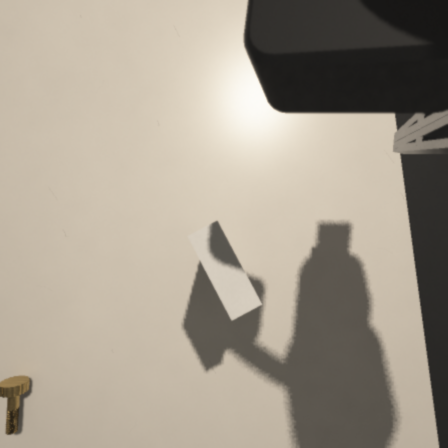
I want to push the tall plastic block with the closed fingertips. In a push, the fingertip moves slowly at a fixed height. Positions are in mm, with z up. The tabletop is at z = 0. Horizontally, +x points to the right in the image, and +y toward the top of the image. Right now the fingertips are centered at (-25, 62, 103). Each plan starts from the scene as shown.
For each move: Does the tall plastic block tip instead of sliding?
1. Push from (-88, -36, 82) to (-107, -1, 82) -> Yes.
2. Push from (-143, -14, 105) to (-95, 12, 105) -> Yes.
